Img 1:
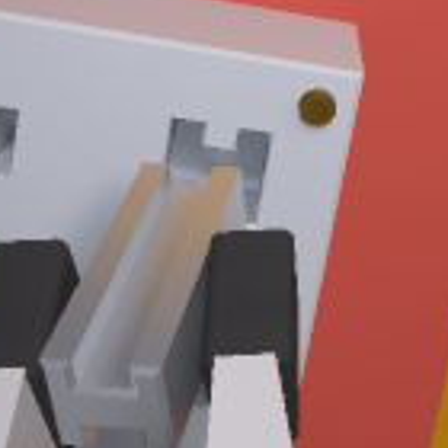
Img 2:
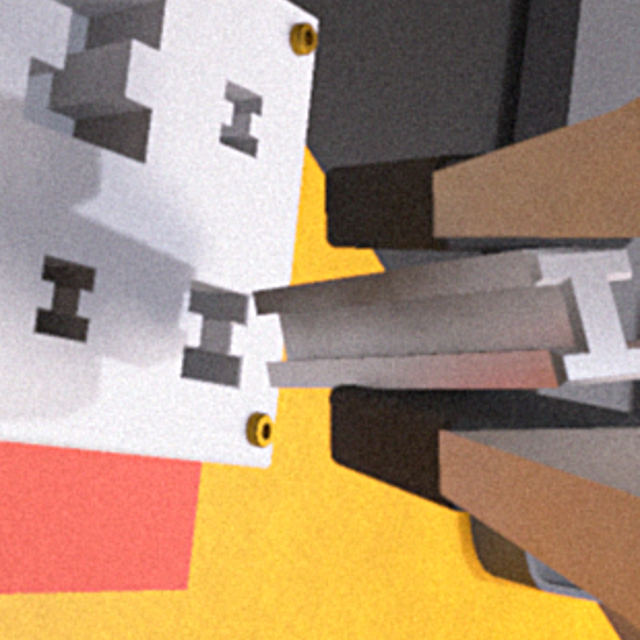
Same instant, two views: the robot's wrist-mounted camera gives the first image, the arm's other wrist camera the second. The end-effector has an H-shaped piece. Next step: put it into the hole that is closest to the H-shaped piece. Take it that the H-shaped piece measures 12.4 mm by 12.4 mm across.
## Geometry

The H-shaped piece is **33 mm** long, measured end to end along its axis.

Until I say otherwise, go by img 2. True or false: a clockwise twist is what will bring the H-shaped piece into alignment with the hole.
True
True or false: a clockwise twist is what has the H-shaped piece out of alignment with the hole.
False
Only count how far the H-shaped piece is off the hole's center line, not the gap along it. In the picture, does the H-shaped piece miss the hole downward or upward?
It misses upward in the picture.
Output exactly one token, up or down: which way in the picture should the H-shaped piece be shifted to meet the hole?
down
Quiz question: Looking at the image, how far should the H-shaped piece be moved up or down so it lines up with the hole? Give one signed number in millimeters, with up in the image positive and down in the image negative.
-1.0 mm
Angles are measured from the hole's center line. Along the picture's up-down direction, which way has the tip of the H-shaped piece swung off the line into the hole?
Downward
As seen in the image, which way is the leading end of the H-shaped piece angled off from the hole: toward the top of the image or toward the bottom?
bottom
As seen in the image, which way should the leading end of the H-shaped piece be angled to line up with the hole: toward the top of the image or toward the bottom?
top
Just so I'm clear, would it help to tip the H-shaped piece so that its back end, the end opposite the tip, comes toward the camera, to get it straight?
No
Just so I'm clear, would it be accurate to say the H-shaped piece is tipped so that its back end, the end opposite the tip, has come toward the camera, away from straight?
Yes
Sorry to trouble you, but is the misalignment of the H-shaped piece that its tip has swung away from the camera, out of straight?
Yes
